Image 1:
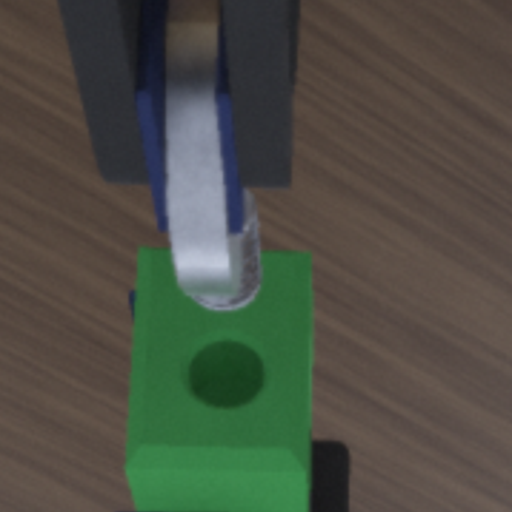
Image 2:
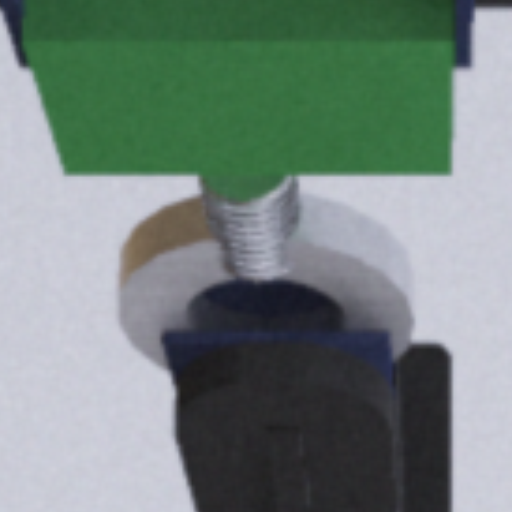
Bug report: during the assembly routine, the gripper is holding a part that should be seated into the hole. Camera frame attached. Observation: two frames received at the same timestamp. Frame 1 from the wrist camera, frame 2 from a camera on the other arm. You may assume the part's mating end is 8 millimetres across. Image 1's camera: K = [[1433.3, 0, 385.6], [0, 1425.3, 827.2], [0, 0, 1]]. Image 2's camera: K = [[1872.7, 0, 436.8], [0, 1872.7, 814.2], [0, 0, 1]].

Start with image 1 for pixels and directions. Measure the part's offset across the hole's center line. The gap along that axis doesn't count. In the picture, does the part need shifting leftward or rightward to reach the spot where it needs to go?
It needs shifting leftward.

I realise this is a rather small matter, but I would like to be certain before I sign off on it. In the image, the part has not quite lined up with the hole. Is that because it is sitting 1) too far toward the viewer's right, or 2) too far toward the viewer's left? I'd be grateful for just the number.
1

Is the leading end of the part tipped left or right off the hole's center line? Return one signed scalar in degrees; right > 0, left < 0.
0

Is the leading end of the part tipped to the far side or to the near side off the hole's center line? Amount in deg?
0°

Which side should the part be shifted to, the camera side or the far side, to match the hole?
The camera side, 4.8 mm.
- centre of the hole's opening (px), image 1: (226, 369)
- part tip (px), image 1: (223, 280)
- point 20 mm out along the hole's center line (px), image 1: (210, 247)
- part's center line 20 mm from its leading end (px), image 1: (206, 137)
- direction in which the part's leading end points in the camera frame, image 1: [-0.04, 0.26, 0.96]
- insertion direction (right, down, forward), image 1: [-0.04, 0.26, 0.96]
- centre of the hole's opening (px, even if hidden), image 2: (300, 87)
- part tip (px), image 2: (245, 160)
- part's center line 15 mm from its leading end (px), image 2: (262, 268)
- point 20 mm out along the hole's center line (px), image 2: (317, 243)
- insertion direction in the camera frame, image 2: [0.00, -0.28, -0.96]
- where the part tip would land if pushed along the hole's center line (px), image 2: (233, 89)
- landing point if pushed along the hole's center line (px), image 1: (229, 329)

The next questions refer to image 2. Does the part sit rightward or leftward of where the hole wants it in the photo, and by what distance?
Leftward, 4.9 mm

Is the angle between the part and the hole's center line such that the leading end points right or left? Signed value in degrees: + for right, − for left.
0
